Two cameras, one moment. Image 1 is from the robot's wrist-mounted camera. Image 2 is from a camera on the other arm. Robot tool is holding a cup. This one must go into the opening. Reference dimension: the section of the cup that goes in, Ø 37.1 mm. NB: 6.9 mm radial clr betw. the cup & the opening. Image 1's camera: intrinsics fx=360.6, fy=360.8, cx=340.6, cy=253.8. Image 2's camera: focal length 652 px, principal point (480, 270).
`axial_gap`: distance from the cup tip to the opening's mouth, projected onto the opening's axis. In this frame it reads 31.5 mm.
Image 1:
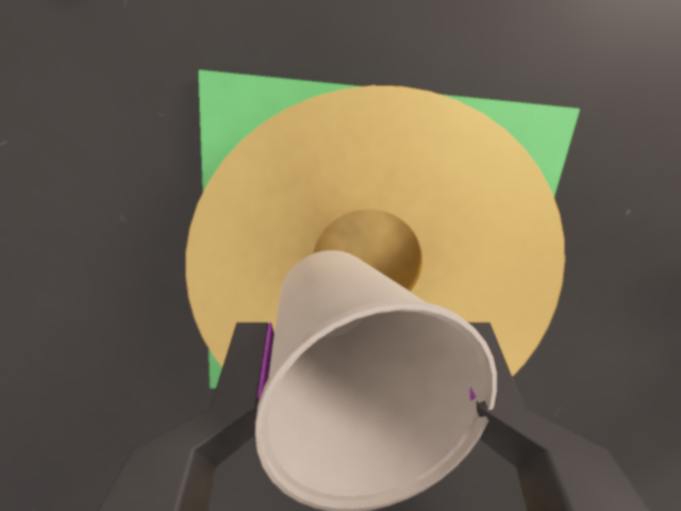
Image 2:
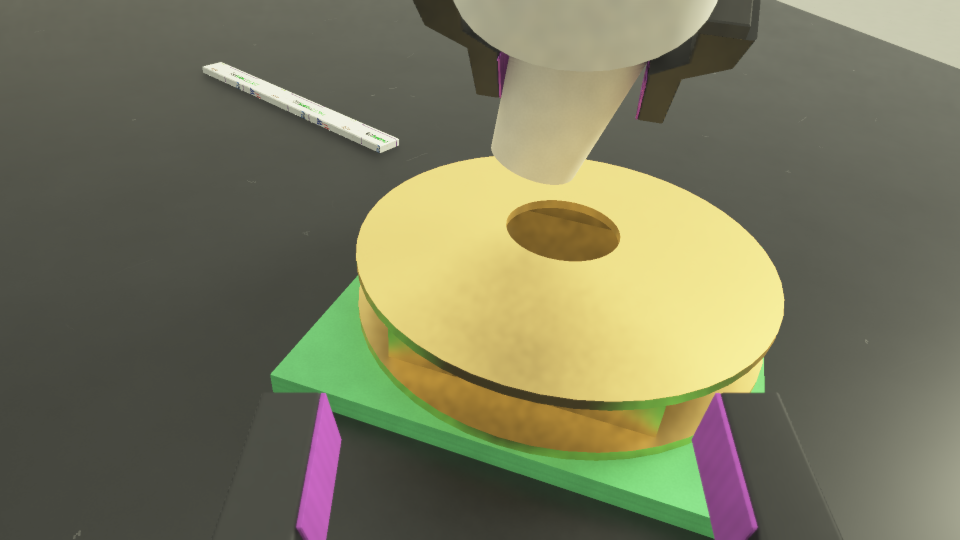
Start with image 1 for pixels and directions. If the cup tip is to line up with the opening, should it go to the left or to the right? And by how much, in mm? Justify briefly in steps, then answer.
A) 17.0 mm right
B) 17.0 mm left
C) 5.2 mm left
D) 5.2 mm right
Tip at (328, 296), opening at (367, 263)
Gap along the axis ≈ 31.5 mm
Pushed straight in, it lands at (330, 266)
Its miss has a component of 36.7 px to the left
Scale that way ≈ 2.16 px/mm
Offset = 36.7 / 2.16 = 17.0 mm
Answer: A
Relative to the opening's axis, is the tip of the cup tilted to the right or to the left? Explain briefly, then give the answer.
Tip at (328, 296)
50 mm back along its center line: (367, 381)
If it were straight, that would be at (321, 385)
The difference has a component of 45.9 px to the right
At about 3.95 px/mm, that's 45.9 / 3.95 = 11.6 mm
Its back end leans asin(11.6 / 50) = 13° that way, so its tip points to the left
Answer: left
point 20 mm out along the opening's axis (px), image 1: (370, 280)
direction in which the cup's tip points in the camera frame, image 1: [-0.23, -0.32, 0.92]
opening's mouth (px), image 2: (563, 228)
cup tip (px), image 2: (533, 159)
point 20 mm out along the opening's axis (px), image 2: (569, 189)
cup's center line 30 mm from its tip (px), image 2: (559, 94)
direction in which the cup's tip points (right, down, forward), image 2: [-0.29, 0.75, 0.60]
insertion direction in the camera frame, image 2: [-0.07, 0.81, 0.58]
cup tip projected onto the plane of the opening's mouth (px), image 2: (525, 223)
